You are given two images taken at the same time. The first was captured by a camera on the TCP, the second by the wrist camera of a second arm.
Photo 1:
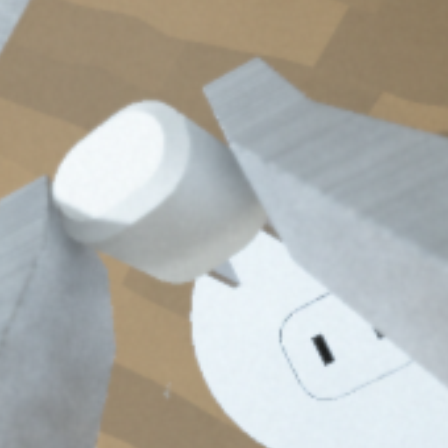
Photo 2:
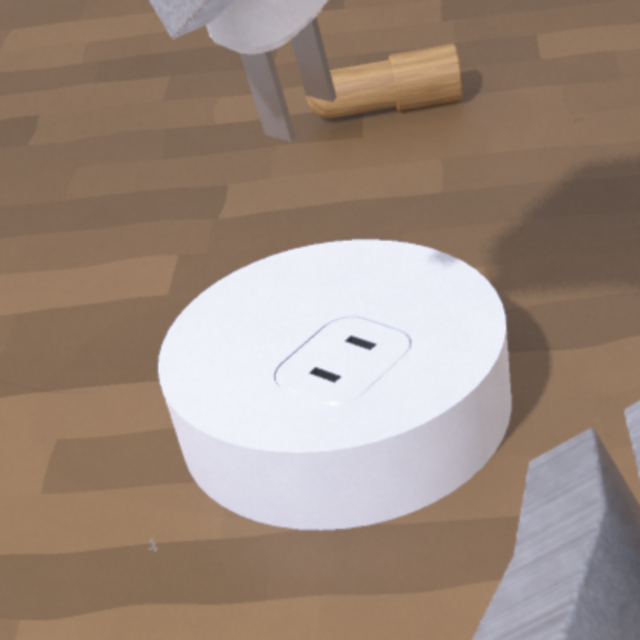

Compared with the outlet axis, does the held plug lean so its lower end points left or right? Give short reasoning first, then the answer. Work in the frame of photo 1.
Lower end at (261, 254)
30 mm back along its center line: (173, 204)
If it were straight, that would be at (193, 189)
The difference has a component of 21.9 px left
At about 6.18 px/mm, that's 21.9 / 6.18 = 3.5 mm
Its top leans asin(3.5 / 30) = 7° that way, so its lower end points right
So: Right
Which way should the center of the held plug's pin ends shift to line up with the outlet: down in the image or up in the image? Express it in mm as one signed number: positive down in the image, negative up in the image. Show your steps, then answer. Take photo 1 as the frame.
Lower end at (261, 254), outlet at (349, 336)
Gap along the axis ≈ 55.4 mm
Pushed straight in, it lands at (351, 340)
Its miss has a component of 4.1 px down in the image
Scale that way ≈ 4.35 px/mm
Offset = 4.1 / 4.35 = 0.9 mm
So: -0.9
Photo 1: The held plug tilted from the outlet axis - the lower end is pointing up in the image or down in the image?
Up
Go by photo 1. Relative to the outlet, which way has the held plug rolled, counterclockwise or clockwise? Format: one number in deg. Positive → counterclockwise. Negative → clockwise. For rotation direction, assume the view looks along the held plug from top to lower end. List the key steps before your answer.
Across its lower end, its midline runs from (228, 275) to (295, 232)
Matched to the outlet, that would run from (228, 275) to (295, 232)
So it's rolled about 0°
So: 0
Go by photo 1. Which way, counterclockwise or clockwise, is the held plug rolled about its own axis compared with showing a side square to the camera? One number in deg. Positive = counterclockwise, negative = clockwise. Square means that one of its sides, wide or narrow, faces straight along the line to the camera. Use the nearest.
-29
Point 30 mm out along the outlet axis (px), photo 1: (305, 294)
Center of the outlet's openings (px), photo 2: (343, 358)
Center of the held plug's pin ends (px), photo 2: (301, 117)
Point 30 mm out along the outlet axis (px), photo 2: (320, 237)
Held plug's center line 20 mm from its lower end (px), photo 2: (273, 15)
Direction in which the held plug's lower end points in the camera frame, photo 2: [0.19, 0.59, 0.79]
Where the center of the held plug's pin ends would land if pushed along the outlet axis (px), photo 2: (346, 359)
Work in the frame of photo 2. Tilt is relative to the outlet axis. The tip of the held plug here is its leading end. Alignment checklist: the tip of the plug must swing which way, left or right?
left
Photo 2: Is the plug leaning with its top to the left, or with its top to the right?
Top to the left
